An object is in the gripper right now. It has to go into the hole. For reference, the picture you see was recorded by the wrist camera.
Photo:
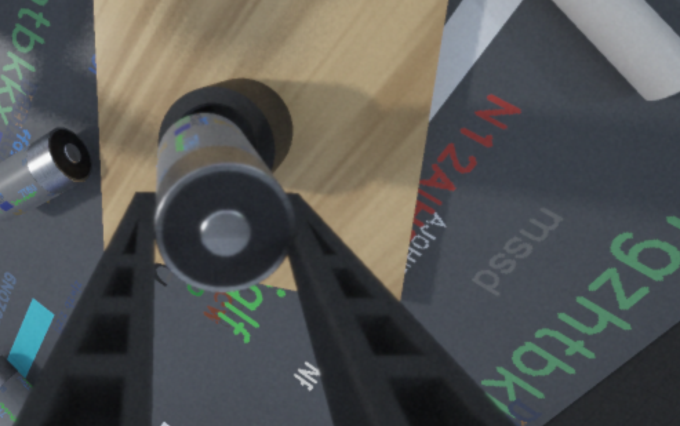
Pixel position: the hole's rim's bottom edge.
[212, 188]

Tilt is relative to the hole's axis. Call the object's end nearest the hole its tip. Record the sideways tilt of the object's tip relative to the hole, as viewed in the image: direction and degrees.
Left, 24.3°

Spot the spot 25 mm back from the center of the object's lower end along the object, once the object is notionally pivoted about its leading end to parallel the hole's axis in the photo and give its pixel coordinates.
[167, 182]

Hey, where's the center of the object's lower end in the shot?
[203, 158]

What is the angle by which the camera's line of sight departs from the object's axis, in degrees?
16.3

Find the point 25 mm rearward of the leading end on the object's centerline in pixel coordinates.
[211, 187]

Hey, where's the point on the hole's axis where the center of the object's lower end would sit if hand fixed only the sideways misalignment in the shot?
[195, 160]

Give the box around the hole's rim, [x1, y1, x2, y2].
[174, 105, 255, 189]

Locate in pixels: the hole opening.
[213, 148]

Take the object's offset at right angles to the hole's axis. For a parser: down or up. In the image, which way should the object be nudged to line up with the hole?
down

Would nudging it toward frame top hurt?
Yes

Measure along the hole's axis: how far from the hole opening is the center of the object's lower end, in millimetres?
15.8 mm

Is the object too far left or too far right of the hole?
right
